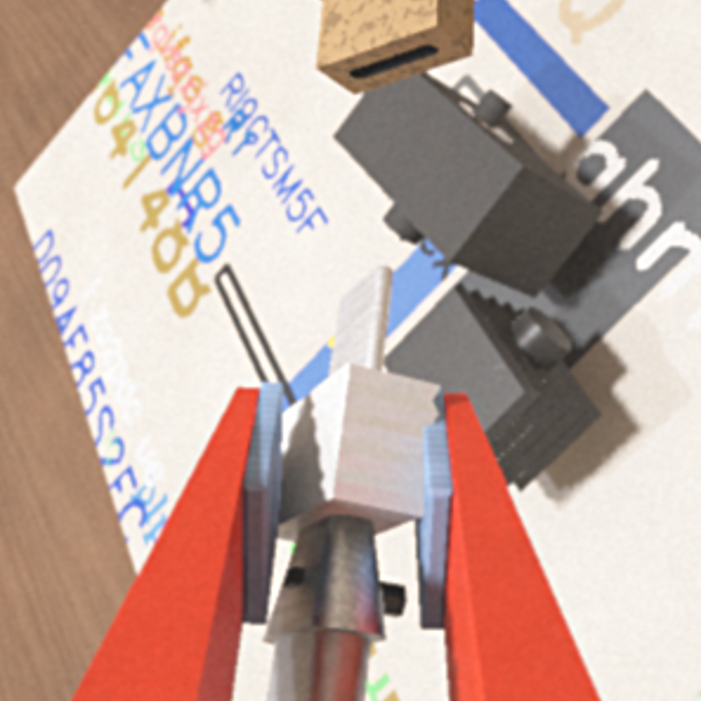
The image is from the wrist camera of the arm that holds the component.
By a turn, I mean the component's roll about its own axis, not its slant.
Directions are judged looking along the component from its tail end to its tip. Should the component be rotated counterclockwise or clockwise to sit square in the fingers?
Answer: counterclockwise
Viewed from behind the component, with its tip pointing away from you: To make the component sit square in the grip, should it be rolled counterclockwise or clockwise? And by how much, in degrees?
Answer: counterclockwise, 21 degrees
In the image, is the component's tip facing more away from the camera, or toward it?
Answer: away
